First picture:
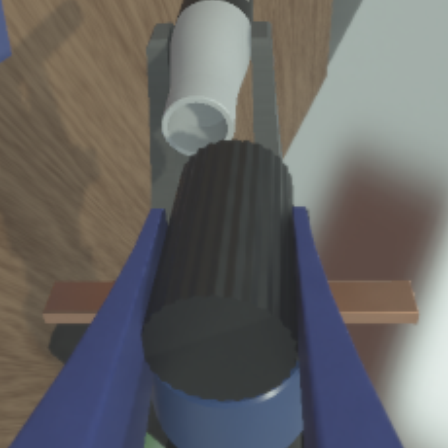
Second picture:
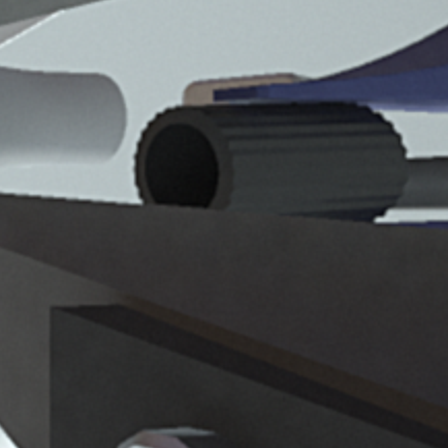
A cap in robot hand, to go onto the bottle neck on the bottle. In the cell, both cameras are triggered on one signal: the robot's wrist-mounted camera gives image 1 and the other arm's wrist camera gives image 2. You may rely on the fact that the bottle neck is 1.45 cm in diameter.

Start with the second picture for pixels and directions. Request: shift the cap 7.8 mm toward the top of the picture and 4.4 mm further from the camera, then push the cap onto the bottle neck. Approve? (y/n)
No. Swing the cap's tail end 2 degrees toward the bottom of the picture, pivoting on its leading end. Then make that move, and slide it straight on.
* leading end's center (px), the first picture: (236, 185)
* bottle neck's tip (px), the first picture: (197, 128)
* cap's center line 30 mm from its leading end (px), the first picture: (218, 348)
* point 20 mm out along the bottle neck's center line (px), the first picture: (185, 202)
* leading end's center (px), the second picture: (179, 171)
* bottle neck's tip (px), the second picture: (95, 119)
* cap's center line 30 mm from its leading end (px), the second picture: (340, 164)
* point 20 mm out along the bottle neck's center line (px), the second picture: (205, 122)
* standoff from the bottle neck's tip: 11.4 mm
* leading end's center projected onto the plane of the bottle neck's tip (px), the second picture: (113, 170)
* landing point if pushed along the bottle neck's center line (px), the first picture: (238, 145)
